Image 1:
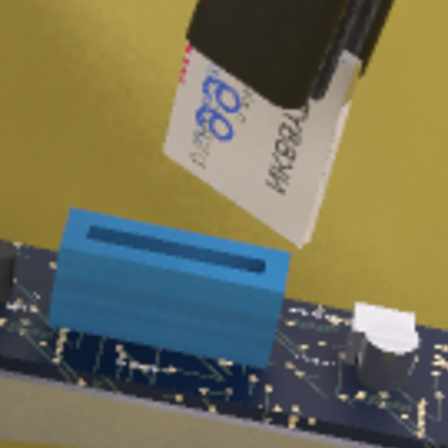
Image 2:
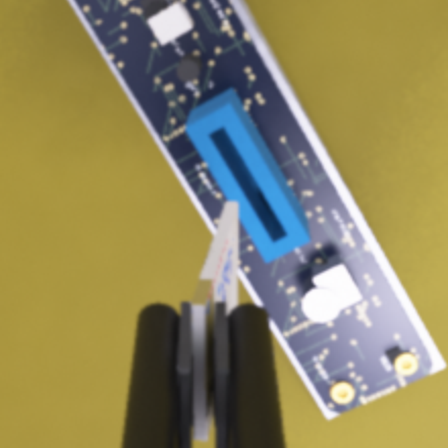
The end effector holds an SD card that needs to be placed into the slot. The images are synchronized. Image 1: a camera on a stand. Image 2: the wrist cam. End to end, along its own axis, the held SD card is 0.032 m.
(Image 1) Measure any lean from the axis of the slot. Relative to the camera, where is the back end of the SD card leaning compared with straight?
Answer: Toward the camera

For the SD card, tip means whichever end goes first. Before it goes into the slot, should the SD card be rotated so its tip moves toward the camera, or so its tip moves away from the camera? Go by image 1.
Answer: It should be rotated so its tip moves toward the camera.

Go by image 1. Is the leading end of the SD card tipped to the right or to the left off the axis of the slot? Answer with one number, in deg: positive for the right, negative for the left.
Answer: -1.9

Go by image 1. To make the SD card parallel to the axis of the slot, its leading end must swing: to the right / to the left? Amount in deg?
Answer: right, 1.9°

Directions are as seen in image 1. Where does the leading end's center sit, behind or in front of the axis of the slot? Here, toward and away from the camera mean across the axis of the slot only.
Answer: in front

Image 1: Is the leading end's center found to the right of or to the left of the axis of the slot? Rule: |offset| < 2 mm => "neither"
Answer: right

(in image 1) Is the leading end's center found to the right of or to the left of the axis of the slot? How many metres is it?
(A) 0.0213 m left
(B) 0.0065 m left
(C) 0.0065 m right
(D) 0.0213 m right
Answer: C

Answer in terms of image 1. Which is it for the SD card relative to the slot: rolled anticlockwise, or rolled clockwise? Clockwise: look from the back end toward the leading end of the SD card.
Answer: clockwise

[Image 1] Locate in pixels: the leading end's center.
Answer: (235,197)

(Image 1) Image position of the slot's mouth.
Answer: (176,249)

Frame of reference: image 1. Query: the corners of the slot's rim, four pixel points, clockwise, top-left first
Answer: (89,224), (266,260), (264,274), (85,238)

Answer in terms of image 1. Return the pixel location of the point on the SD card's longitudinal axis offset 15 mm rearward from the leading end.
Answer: (256,114)

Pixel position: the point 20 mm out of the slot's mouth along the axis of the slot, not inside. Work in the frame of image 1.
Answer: (199,131)

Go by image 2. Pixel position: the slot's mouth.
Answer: (248,185)

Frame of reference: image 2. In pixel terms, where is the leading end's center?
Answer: (232,261)

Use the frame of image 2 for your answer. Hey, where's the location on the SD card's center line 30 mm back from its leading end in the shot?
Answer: (201,366)

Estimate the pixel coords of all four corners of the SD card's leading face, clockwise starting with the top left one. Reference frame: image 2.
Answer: (226,200), (238,201), (237,318), (226,317)

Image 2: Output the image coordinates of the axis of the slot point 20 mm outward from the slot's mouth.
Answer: (246,225)

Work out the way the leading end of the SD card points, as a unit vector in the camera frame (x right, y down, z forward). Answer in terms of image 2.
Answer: [0.18, -0.40, 0.90]

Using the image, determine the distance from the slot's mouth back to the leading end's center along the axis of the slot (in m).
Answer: 0.0152 m

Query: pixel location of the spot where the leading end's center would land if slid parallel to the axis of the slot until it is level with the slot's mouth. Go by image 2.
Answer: (234,229)

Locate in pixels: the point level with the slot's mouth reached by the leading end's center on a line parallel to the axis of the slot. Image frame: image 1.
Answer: (216,287)

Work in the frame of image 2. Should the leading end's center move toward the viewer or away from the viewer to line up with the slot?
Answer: toward
